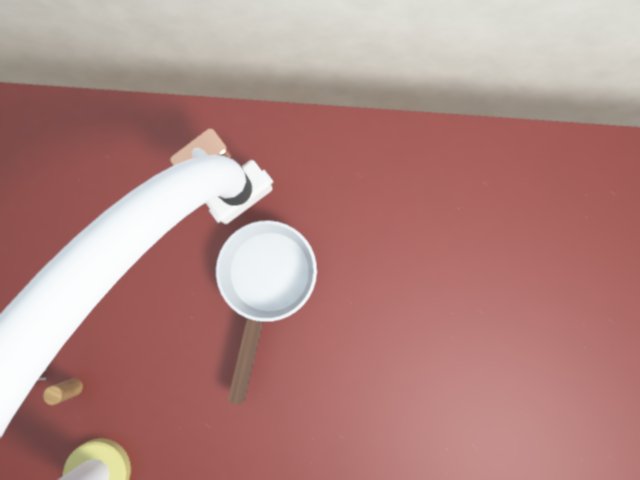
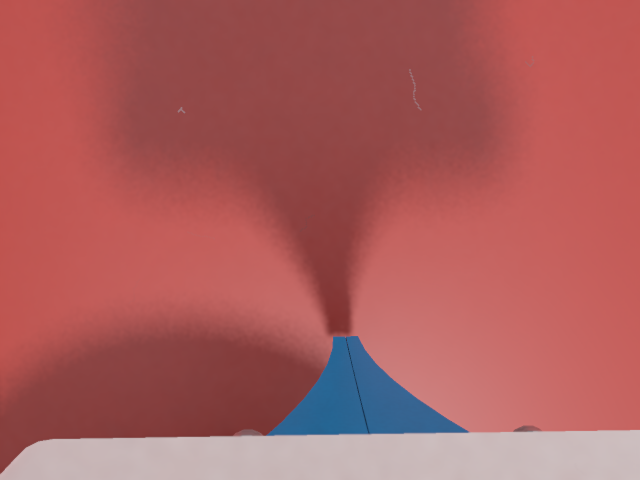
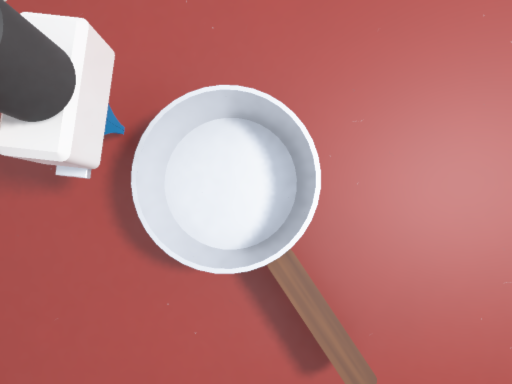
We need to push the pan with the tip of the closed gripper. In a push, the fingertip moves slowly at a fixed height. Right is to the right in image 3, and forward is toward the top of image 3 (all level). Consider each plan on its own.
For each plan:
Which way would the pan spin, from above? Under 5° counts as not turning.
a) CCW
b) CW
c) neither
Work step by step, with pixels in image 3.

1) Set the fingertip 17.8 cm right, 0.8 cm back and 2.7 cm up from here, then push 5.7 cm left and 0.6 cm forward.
Center of mass: [234, 189]
Path: [326, 132] to [255, 124]
Looking along the push, its line passes 5.4 cm right of the center of mass.
Pushing on the right turns it counterclockwise.
Answer: a

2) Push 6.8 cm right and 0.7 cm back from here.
Center of mass: [234, 189]
Path: [119, 130] to [195, 139]
Looking along the push, its line passes 4.2 cm left of the center of mass.
Pushing on the left turns it clockwise.
Answer: b

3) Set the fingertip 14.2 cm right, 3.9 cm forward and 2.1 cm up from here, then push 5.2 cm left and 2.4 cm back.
Center of mass: [234, 189]
Path: [280, 78] to [217, 106]
Looking along the push, its line passes 6.8 cm right of the center of mass.
Pushing on the right turns it counterclockwise.
Answer: a
